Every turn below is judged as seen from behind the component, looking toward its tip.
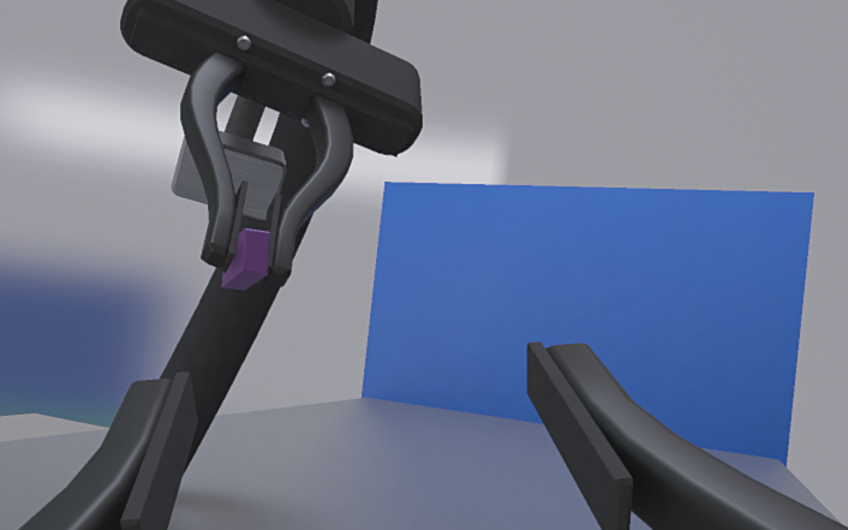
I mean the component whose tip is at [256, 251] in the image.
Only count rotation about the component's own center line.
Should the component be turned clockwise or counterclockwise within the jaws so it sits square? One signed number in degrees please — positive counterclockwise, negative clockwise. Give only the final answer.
+12
